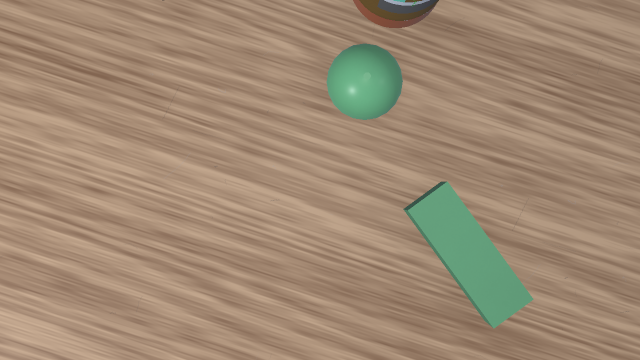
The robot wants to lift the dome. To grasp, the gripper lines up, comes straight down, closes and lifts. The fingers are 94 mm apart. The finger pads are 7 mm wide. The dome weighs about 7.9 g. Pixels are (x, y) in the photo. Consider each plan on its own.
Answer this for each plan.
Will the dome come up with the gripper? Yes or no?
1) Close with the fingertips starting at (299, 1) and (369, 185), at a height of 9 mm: No
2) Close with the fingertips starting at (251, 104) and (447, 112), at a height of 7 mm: No
